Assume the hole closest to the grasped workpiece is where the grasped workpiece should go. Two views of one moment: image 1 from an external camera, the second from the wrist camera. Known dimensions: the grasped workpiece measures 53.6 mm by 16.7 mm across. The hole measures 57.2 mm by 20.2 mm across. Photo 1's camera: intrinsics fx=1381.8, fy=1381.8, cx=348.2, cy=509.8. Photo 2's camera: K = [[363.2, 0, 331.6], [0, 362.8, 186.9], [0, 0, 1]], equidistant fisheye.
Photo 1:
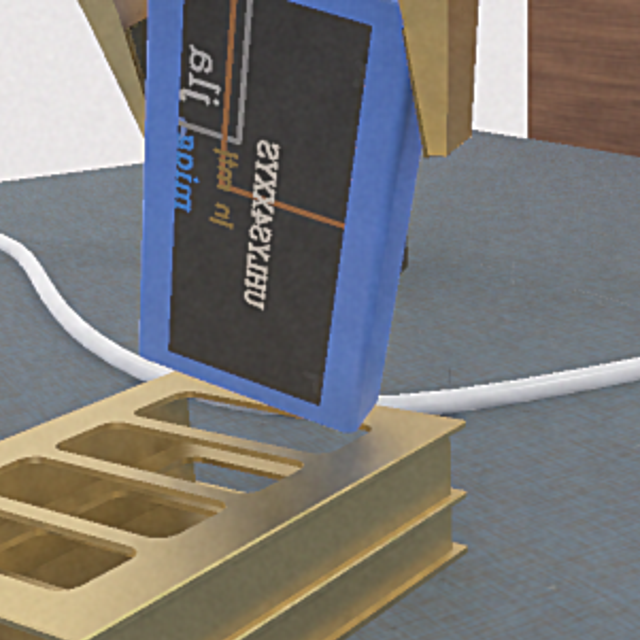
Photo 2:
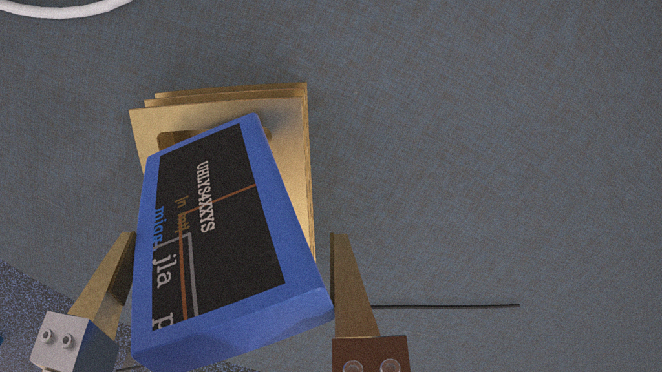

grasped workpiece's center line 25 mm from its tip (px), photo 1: (267,283)
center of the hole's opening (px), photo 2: (213,149)
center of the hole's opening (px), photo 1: (249,420)
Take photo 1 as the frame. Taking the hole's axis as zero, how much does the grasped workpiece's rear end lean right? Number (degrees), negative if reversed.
+8
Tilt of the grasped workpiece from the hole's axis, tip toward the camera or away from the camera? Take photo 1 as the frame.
away
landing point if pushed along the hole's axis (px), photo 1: (261,415)
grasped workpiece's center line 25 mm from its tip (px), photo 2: (209,181)
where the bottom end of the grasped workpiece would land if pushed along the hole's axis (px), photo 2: (212,141)
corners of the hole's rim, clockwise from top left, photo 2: (155,132), (270,126), (274,167), (163,170)
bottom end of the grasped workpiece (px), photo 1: (258,377)
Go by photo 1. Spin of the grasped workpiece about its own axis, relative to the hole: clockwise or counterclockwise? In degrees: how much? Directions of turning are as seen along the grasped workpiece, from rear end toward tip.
13° counterclockwise
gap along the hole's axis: 9.0 mm
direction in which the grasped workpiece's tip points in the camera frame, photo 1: [-0.12, 0.74, 0.66]
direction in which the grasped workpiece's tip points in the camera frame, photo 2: [-0.33, -0.58, 0.74]
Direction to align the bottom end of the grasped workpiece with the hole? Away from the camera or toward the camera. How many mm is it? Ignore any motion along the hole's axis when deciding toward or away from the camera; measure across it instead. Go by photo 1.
2.9 mm toward
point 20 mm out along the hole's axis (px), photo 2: (199,167)
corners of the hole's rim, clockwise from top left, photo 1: (126,413), (184,389), (379,426), (324,456)
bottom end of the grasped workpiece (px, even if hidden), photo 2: (206,148)
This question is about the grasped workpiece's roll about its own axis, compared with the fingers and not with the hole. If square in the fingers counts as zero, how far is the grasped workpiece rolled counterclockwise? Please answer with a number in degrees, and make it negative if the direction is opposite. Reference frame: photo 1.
+11
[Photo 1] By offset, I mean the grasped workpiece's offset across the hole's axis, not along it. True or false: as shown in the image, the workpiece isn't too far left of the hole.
True
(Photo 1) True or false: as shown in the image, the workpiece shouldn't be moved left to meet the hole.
False
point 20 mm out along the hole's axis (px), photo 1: (242,334)
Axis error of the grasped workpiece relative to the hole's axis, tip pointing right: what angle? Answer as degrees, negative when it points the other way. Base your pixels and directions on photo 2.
-19
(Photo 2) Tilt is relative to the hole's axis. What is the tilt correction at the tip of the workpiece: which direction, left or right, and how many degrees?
Right, 19°
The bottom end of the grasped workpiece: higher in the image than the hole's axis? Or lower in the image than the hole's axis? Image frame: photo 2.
higher
